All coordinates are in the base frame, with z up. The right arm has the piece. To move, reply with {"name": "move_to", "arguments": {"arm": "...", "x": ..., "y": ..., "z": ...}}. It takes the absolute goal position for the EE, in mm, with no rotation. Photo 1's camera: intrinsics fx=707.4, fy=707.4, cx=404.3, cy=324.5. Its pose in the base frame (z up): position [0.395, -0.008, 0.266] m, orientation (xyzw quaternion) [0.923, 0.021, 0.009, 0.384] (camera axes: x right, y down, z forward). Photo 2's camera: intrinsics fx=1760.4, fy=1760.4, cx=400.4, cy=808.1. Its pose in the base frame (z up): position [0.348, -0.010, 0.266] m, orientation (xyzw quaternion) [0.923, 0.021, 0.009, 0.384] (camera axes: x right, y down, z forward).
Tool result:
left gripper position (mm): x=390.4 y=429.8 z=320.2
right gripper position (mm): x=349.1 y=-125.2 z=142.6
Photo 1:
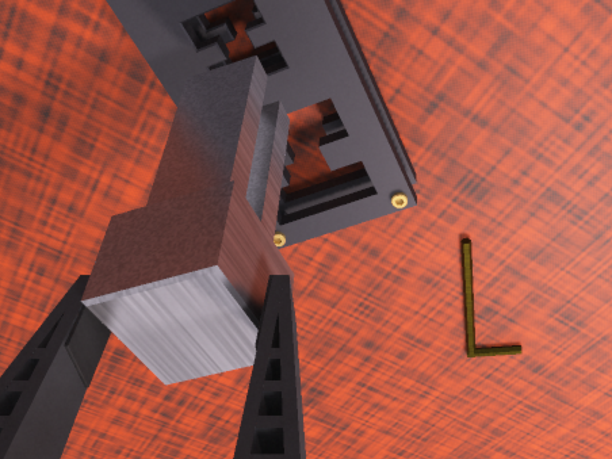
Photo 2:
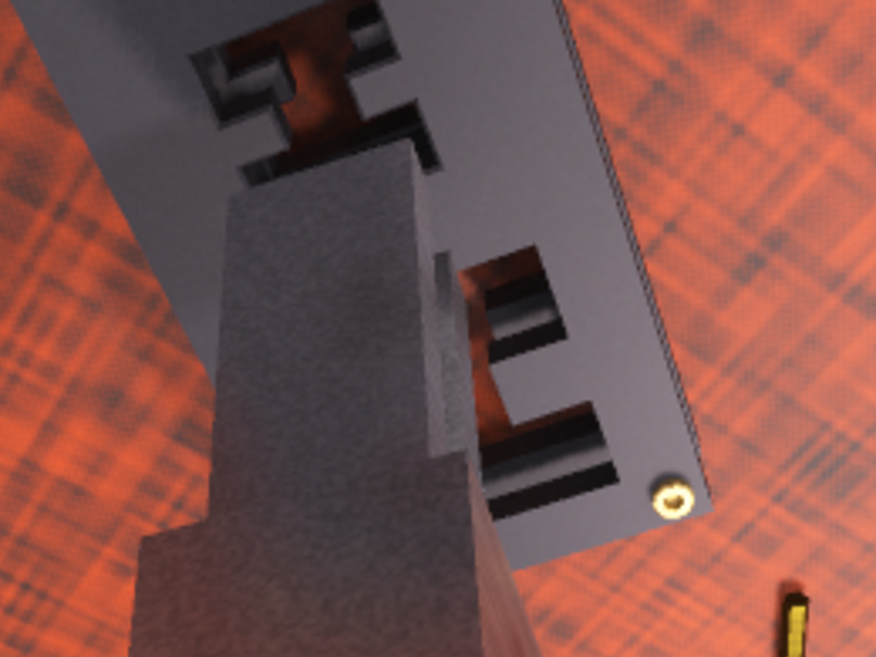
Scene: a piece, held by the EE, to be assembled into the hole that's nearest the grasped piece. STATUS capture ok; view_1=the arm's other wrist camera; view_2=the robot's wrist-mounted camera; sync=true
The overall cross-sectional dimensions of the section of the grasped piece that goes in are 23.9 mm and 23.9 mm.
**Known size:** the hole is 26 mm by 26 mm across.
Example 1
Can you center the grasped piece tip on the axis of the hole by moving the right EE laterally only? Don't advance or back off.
{"name": "move_to", "arguments": {"arm": "right", "x": 343.9, "y": -119.9, "z": 142.6}}
